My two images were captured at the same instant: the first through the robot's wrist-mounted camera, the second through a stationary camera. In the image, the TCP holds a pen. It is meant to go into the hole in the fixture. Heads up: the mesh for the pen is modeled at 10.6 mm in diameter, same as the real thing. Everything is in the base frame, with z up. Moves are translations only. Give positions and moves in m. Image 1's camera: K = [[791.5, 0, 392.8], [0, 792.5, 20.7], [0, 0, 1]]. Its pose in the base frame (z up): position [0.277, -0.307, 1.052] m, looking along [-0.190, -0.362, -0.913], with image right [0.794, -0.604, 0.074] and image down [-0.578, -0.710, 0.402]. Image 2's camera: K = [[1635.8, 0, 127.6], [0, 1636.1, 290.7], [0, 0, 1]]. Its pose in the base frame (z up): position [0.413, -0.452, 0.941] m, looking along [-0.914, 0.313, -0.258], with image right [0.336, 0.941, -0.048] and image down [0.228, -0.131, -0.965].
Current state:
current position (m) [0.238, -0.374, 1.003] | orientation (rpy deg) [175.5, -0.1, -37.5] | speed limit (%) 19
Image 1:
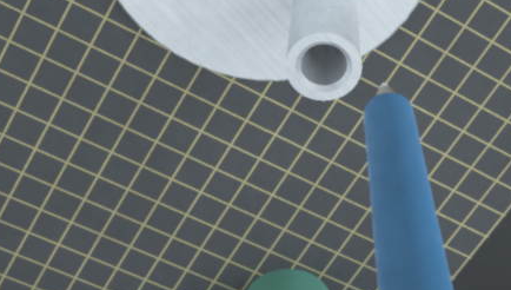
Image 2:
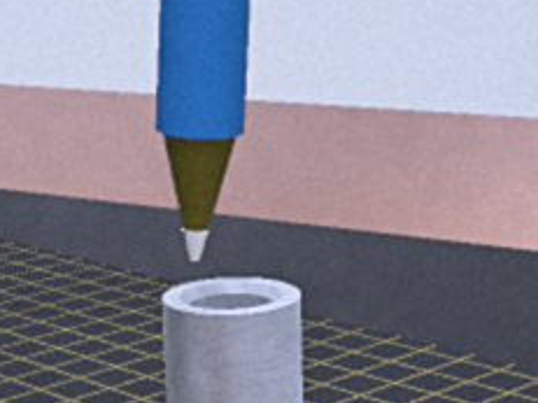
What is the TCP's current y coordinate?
-0.374

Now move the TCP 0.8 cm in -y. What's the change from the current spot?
[0.000, -0.008, 0.000]

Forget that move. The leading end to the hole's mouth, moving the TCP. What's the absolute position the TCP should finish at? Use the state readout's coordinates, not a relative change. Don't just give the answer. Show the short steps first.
Now at [0.238, -0.374, 1.003]
Move by [-0.010, 0.009, -0.008]
x: 0.238 - 0.010 = 0.228
y: -0.374 + 0.009 = -0.365
z: 1.003 - 0.008 = 0.995
So: [0.228, -0.365, 0.995]
